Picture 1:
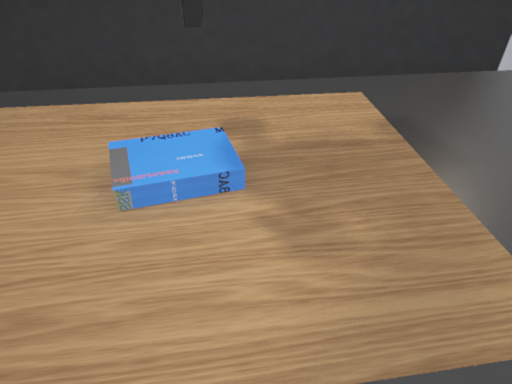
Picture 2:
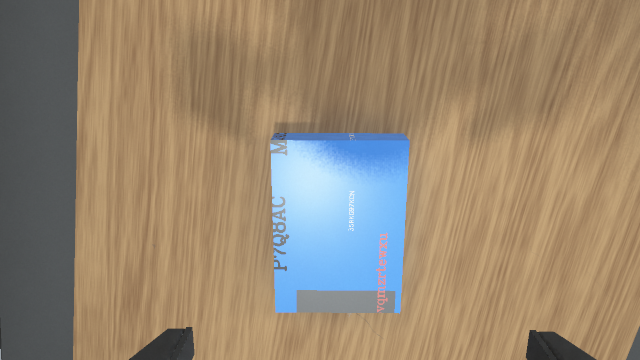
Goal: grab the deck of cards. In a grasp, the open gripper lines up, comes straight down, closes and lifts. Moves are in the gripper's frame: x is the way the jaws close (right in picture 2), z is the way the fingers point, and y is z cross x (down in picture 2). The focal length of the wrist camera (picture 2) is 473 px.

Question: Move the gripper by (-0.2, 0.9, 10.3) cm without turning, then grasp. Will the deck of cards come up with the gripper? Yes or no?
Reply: No

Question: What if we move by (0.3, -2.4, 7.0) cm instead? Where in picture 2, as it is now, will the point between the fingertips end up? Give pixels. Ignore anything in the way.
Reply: (356, 188)
